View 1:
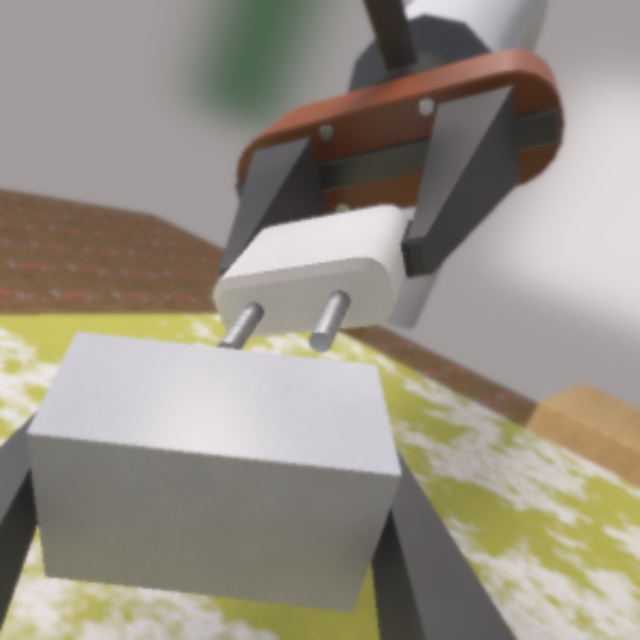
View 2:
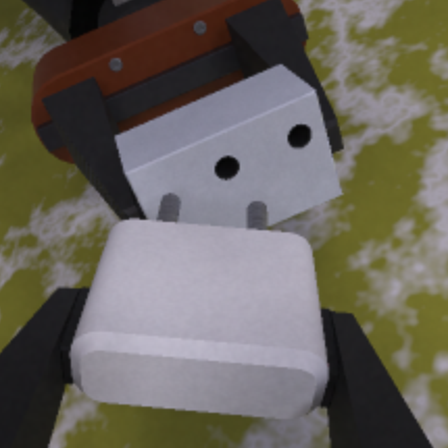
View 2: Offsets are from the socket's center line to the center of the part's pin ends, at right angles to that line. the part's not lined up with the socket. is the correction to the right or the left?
to the right

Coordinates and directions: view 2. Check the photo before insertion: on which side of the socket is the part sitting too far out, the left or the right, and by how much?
The left, 15.5 mm

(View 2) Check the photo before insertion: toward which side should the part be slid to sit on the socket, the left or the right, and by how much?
The right, 15.5 mm

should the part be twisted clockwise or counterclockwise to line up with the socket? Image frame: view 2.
counterclockwise

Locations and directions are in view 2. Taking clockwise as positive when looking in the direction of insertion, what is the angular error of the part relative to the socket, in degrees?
23.4°

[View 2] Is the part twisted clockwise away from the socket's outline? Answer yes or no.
Yes

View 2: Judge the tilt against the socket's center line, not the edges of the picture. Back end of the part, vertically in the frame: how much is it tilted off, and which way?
4.8°, down

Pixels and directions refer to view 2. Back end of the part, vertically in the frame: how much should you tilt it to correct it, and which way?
4.8°, up

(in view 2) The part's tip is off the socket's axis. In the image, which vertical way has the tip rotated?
Up

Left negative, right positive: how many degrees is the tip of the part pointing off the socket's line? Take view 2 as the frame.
15.9°

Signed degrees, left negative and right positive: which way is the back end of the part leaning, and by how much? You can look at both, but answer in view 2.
-15.9°

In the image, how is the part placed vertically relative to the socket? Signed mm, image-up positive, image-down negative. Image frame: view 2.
-5.3 mm

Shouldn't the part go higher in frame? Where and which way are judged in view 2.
Yes
